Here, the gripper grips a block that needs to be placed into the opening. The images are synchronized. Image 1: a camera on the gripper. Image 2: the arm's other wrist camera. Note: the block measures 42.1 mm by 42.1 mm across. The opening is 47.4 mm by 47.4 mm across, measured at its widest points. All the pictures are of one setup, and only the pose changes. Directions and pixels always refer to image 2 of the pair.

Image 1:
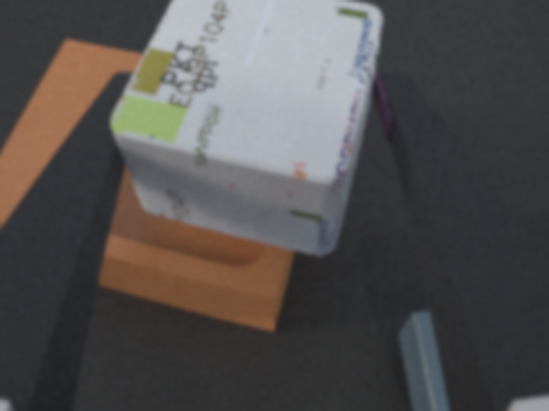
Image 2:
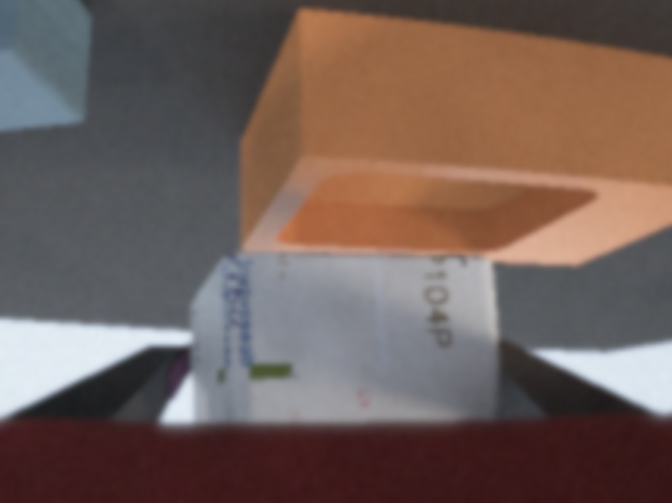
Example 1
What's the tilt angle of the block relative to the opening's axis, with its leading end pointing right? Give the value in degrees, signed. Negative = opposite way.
-2
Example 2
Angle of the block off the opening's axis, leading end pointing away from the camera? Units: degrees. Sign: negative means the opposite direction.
0
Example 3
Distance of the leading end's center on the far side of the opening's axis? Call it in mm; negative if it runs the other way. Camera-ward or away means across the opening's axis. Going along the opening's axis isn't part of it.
-6.2

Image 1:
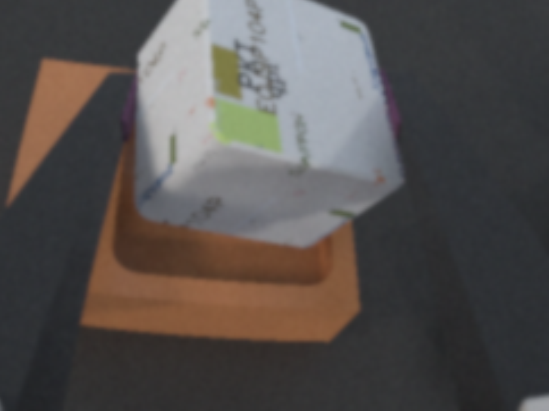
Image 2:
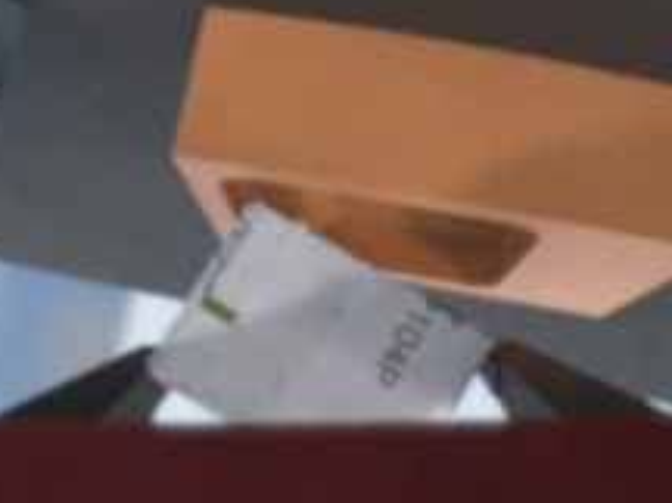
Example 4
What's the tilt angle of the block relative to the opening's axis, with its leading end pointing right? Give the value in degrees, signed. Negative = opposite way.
21
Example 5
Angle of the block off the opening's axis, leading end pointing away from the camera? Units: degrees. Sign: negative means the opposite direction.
-1
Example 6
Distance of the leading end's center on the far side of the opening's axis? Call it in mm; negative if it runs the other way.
4.0

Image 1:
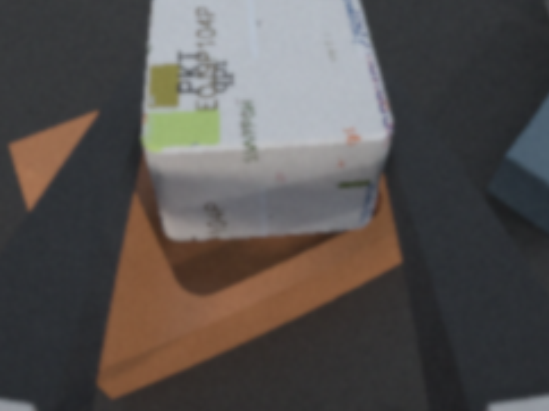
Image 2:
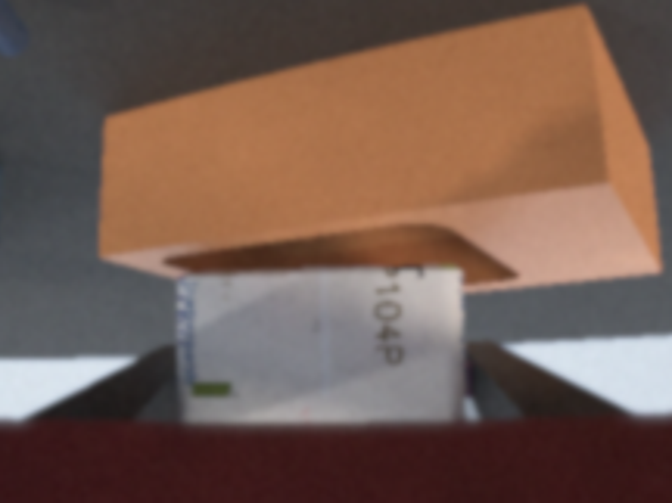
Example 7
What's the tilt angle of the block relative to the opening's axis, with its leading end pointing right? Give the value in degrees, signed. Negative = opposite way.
0
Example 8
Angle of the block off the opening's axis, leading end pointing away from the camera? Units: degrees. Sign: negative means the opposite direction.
-4
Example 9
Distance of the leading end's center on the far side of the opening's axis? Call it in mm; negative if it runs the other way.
2.6

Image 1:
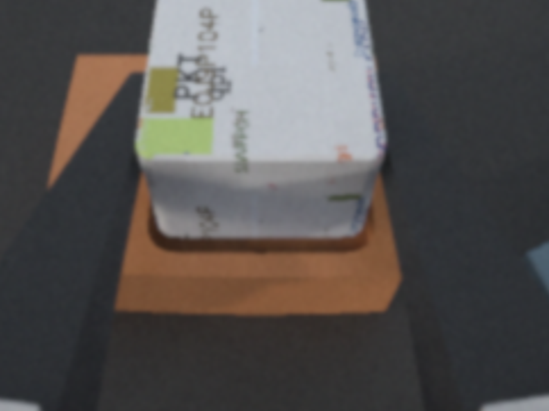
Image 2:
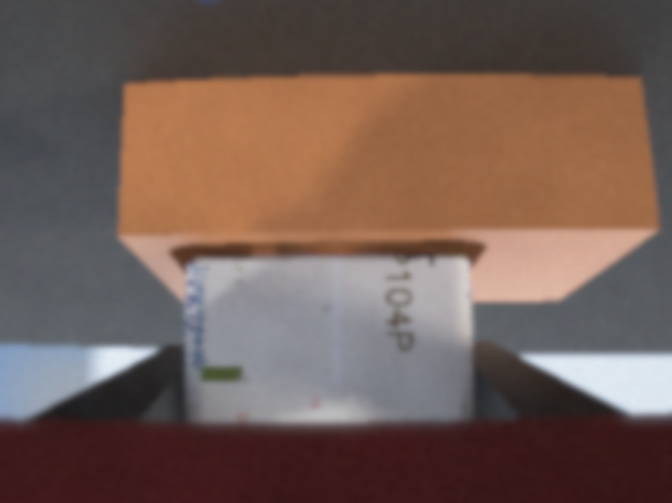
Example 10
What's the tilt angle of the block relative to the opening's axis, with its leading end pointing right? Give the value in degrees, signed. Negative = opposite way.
0
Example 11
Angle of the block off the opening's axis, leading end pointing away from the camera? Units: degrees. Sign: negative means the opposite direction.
0
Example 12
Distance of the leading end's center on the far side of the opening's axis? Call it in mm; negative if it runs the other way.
0.0
